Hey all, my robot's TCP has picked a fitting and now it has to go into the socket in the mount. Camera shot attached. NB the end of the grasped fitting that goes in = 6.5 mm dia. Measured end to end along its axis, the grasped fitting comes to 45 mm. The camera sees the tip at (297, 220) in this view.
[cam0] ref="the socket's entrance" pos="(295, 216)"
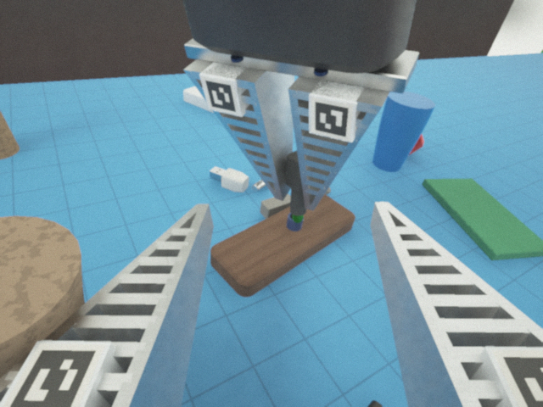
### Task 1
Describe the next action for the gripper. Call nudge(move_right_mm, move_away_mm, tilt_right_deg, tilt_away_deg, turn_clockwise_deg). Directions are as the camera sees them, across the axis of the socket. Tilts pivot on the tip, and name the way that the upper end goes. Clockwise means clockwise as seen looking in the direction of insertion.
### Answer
nudge(-1.4, 6.1, 6, 1, 0)
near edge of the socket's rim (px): (295, 220)
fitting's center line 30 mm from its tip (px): (300, 179)
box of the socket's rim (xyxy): [290, 213, 301, 220]
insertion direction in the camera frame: [-0.12, 0.78, 0.61]
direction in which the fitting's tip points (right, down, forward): [0.00, 0.78, 0.62]
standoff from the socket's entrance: 2.6 mm
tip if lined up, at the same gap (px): (296, 213)
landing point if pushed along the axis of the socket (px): (296, 223)
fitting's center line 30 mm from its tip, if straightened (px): (306, 179)
